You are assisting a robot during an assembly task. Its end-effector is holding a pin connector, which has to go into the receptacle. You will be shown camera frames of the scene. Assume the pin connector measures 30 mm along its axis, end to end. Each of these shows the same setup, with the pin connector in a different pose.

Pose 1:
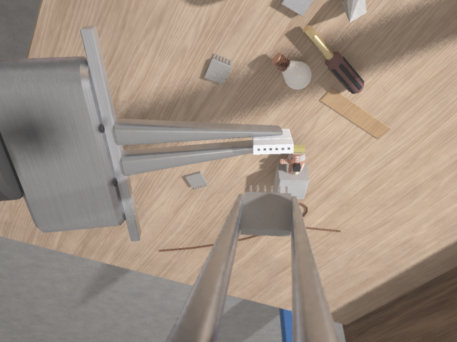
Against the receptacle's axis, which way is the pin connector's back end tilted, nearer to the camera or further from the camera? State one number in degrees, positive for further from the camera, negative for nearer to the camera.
10

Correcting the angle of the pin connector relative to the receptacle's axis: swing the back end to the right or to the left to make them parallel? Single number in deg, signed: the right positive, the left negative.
9
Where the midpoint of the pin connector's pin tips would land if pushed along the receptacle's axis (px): (263, 150)

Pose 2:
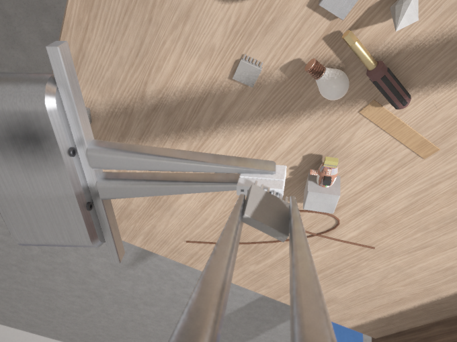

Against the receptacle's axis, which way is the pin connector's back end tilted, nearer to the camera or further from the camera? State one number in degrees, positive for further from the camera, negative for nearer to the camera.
0

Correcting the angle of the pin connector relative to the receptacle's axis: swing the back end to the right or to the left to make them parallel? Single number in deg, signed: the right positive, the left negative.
0
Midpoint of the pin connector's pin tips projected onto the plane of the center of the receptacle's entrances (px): (271, 189)
